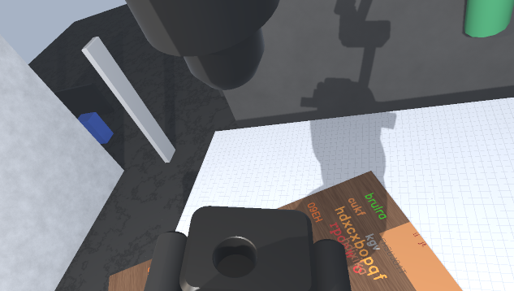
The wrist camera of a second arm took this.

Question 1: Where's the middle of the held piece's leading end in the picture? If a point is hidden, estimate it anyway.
(230, 68)
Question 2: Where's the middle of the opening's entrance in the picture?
(235, 256)
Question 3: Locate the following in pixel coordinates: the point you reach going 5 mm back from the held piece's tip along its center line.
(222, 42)
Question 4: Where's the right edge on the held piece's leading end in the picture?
(258, 62)
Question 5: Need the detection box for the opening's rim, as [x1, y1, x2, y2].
[213, 237, 257, 276]
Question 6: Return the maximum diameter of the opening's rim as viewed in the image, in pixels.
44 px
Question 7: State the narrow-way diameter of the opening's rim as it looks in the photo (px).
39 px
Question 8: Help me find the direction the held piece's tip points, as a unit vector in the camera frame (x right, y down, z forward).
[0.23, 0.44, 0.87]
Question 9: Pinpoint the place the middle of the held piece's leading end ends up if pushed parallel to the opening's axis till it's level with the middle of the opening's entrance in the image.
(236, 238)
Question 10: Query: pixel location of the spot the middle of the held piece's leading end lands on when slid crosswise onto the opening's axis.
(228, 89)
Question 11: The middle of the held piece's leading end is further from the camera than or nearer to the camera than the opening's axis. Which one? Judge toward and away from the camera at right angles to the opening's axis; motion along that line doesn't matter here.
further
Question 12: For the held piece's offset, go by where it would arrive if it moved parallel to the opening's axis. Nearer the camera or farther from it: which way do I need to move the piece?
Nearer the camera.
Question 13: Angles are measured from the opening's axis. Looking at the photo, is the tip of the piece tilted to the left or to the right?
To the right.
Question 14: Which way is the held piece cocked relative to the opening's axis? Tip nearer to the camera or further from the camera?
further
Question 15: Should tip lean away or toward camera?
toward
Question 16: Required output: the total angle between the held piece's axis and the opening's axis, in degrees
17°
